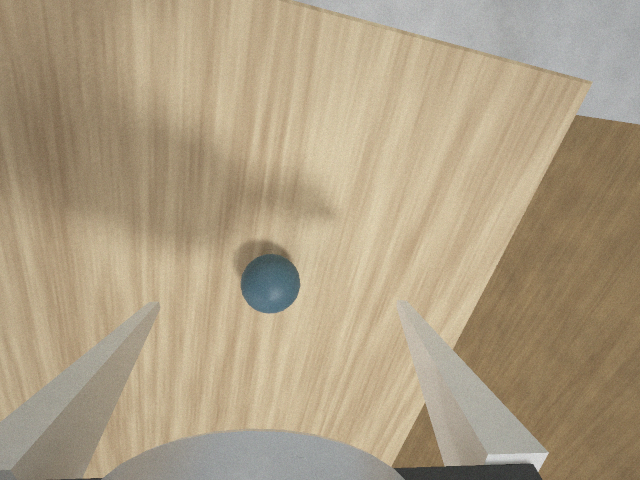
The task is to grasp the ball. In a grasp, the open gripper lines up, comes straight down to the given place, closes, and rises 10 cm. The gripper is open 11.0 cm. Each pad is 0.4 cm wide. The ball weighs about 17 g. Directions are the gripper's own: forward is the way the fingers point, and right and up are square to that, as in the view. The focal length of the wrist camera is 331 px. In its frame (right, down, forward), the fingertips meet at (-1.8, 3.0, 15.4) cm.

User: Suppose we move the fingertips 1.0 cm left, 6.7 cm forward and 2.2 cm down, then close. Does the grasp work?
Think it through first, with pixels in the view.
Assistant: Open fingertips: (189, 268) and (352, 268)
Their height above the table: 0.7 cm
Way in: clear.
The fingers overlap it by 3.1 cm from their tips.
Width at the pads: 3.7 cm
Once gripped, the pads press on it head-on.
Weight: about 17 g
Center of mass: (270, 283), 0.4 cm horizontally from the middle of where it's gripped
The pads can hold that.
Answer: Yes.

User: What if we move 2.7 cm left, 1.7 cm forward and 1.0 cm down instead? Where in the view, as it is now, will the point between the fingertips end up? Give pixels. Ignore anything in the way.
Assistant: (230, 300)

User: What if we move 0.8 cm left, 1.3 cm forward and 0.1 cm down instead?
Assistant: (266, 289)

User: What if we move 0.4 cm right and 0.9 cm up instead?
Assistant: (289, 287)

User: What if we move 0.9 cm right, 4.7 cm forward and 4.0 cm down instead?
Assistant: (300, 308)

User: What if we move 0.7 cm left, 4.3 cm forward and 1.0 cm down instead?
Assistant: (273, 272)

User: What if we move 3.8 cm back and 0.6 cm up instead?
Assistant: (273, 356)

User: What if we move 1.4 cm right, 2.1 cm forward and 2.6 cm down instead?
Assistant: (309, 318)

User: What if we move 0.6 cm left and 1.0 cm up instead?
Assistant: (266, 286)
